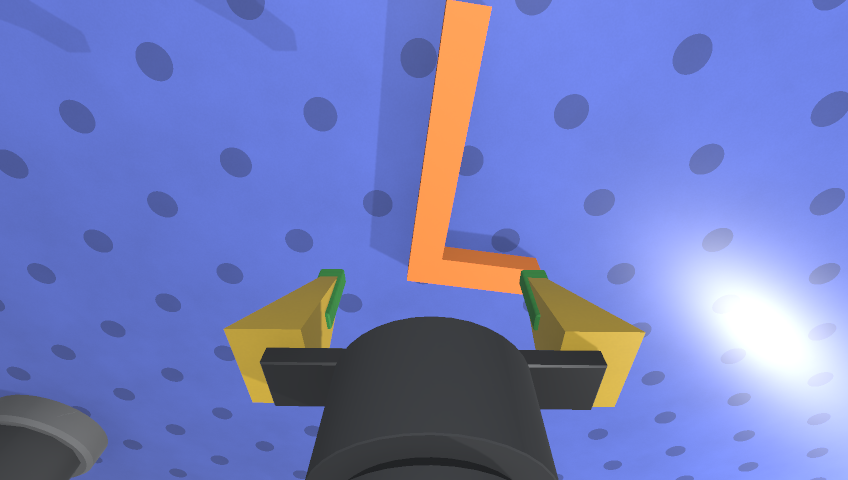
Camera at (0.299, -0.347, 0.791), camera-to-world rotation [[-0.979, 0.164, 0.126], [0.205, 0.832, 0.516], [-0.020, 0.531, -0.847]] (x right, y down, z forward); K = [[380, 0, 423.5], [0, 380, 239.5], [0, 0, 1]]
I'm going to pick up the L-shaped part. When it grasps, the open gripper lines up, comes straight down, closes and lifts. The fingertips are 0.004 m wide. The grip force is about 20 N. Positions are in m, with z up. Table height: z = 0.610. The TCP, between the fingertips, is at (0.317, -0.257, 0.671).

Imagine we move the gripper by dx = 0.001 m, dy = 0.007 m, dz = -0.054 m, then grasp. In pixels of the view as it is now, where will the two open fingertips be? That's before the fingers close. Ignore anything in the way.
(366, 223) and (497, 224)

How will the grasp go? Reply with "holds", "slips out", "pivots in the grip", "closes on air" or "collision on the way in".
holds
